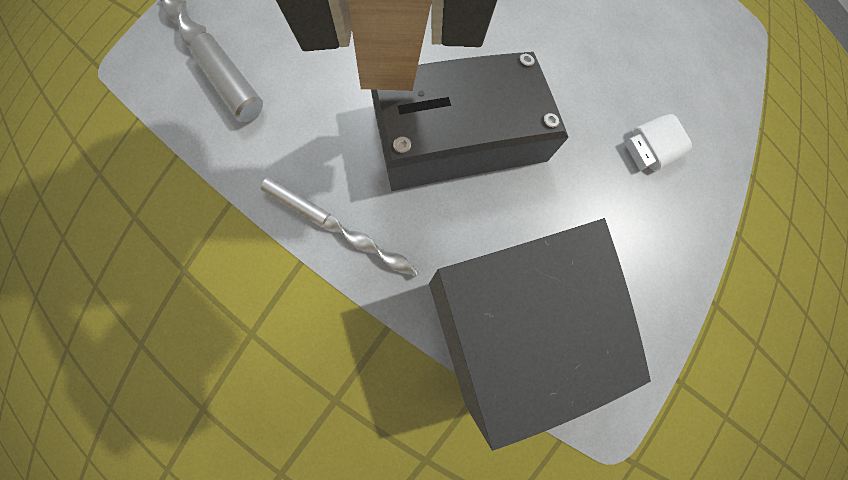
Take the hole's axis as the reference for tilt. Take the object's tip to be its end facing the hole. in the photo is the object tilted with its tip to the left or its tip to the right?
left
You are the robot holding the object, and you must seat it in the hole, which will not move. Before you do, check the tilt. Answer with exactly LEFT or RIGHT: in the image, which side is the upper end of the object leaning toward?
RIGHT
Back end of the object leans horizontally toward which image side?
Right
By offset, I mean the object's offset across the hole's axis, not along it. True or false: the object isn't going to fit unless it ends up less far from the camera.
True
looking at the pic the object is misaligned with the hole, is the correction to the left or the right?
to the right
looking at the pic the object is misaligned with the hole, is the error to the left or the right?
to the left
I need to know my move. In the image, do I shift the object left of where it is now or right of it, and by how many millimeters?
Right of it, 11.3 mm
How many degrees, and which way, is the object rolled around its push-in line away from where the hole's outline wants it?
13° clockwise.
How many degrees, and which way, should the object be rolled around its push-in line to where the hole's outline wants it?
13° counterclockwise.
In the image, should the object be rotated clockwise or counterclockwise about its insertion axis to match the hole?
counterclockwise
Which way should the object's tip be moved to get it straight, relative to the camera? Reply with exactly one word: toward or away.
toward
